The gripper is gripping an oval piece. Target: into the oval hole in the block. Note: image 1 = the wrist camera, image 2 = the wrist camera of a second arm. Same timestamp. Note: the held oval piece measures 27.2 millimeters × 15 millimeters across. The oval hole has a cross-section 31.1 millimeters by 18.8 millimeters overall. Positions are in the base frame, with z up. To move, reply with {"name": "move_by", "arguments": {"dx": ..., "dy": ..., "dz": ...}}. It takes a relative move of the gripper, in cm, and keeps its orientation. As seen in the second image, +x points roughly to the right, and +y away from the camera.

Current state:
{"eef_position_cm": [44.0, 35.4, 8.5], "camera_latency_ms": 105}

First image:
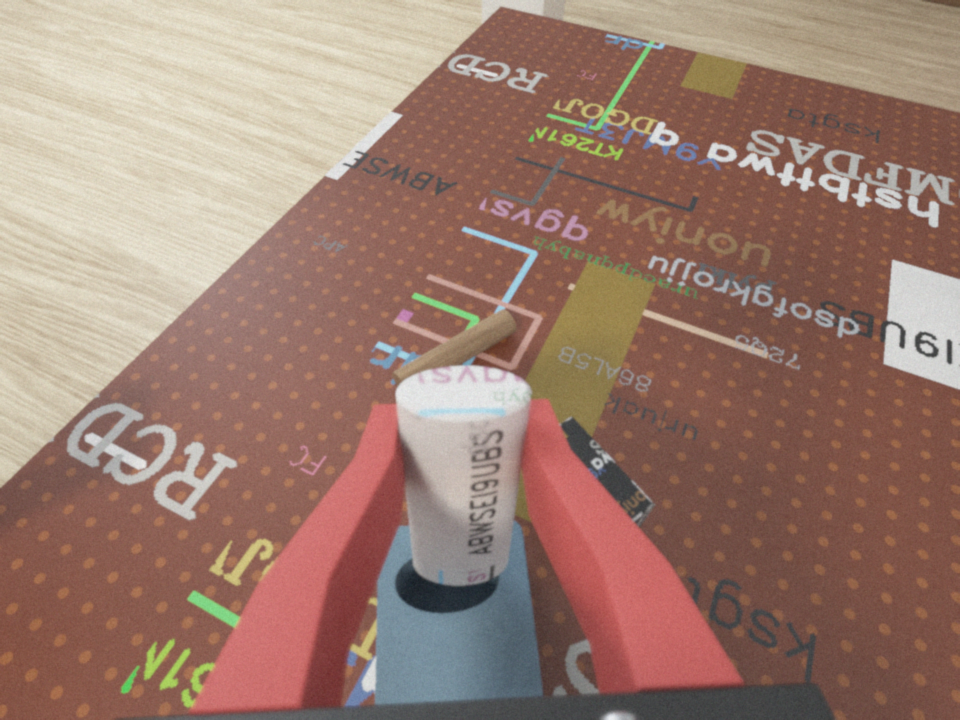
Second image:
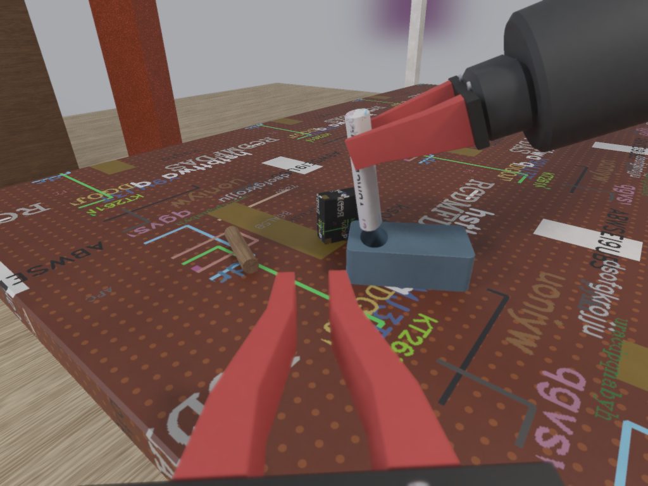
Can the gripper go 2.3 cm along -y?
{"name": "move_by", "arguments": {"dx": 0.0, "dy": -2.3, "dz": 0.0}}
